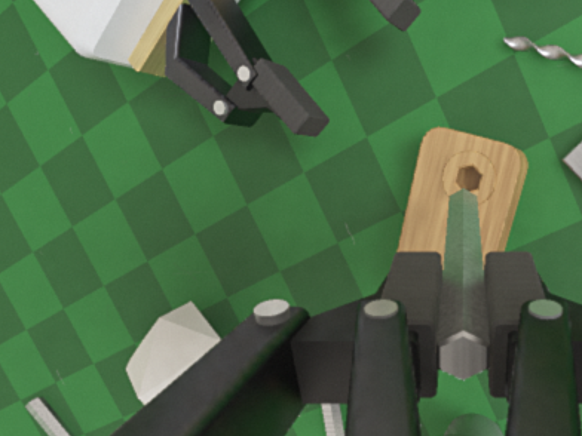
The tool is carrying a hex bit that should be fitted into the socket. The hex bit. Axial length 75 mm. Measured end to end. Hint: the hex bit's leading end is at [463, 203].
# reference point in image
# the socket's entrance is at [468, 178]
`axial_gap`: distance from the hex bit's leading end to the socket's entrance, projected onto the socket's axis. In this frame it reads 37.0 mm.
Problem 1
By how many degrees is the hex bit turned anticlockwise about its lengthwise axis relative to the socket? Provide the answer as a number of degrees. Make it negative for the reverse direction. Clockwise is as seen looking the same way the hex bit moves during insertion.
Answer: +13
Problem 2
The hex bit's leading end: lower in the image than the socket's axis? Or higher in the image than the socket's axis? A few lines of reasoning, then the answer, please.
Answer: Tip at [463, 203], socket at [468, 178]
Gap along the axis ≈ 37.0 mm
Pushed straight in, it lands at [488, 199]
Its miss has a component of 20.0 px toward the bottom of the picture
Scale that way ≈ 2.89 px/mm
Offset = 20.0 / 2.89 = 6.9 mm
So: lower
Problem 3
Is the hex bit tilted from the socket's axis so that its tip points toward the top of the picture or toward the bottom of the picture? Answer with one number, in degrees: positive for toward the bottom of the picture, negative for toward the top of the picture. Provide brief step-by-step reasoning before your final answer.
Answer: Tip at [463, 203]
50 mm back along its center line: [463, 282]
If it were straight, that would be at [397, 213]
The difference has a component of 69.0 px toward the bottom of the picture
At about 5.27 px/mm, that's 69.0 / 5.27 = 13.1 mm
Its tail end leans asin(13.1 / 50) = 15° that way, so its tip points toward the top of the picture
So: -15
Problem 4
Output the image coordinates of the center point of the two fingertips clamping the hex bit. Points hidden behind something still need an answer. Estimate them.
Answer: [463, 284]
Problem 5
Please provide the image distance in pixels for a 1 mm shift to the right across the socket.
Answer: 2.7
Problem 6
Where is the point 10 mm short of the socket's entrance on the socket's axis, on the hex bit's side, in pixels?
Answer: [460, 178]
